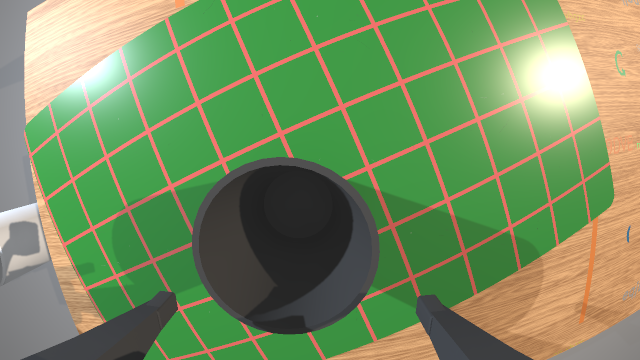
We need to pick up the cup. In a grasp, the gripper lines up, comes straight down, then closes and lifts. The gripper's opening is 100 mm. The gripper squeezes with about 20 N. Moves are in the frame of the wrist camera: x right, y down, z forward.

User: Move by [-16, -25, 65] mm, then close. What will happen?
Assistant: A finger hits the cup on the way in.

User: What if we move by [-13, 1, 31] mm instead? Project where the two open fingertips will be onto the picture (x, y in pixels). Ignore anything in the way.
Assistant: [178, 279] and [372, 284]

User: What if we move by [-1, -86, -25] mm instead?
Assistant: [142, 78] and [437, 72]
